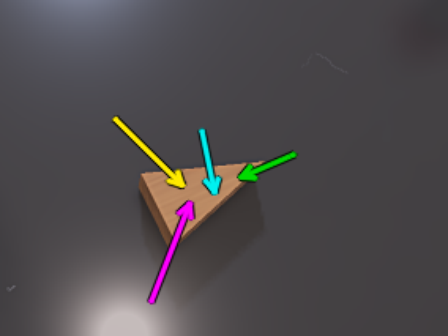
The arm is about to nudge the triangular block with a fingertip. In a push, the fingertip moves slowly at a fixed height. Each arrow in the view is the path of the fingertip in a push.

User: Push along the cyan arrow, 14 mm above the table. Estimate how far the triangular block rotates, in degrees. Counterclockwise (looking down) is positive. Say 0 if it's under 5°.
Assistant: -21
